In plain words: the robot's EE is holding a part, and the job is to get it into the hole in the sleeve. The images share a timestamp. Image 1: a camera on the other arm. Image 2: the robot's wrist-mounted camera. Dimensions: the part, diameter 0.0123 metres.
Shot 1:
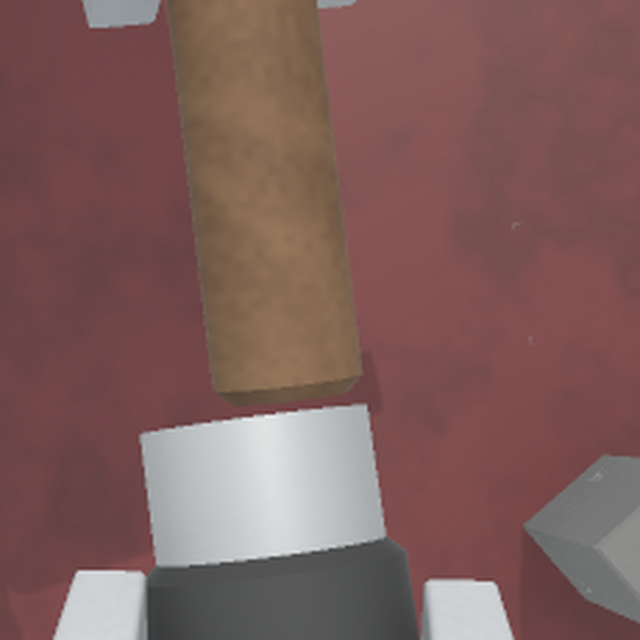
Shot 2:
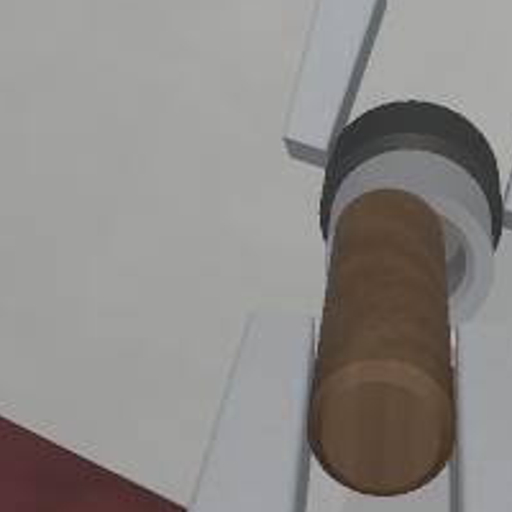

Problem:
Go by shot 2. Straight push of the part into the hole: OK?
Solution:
Not yet. Tilt the part's back end 6 degrees away from the camera, pivoting on its leading end. Shift the part 2 mm right and 4 mm away from the camera. Then guide it straight in.

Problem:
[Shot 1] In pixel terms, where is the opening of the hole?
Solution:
(253, 420)

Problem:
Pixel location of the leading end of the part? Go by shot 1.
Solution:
(289, 397)

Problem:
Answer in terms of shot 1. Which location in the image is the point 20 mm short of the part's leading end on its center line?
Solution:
(260, 154)

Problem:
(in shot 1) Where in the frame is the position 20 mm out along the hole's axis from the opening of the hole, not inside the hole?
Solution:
(222, 187)

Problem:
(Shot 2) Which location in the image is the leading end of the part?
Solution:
(388, 237)

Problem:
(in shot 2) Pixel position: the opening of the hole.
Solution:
(409, 266)

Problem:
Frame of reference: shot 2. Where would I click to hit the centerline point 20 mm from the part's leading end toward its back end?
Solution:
(385, 310)

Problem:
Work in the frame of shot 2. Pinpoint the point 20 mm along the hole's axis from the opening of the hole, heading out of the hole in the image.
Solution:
(405, 362)

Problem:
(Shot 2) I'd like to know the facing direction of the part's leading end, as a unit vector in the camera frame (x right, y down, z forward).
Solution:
[0.09, -0.20, 0.98]

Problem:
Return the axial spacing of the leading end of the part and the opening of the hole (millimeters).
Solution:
1

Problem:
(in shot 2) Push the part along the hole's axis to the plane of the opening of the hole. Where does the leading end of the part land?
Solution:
(389, 231)

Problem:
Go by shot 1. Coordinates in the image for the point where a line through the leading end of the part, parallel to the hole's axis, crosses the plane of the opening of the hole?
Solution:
(291, 413)
